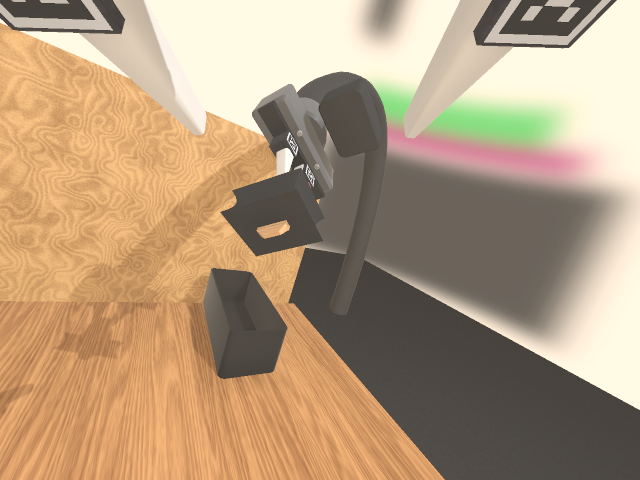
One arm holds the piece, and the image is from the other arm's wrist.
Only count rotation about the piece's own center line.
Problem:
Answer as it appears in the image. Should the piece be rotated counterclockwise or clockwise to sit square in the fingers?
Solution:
Counterclockwise

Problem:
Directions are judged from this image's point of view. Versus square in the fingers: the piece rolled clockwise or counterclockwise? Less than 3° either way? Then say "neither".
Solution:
Clockwise
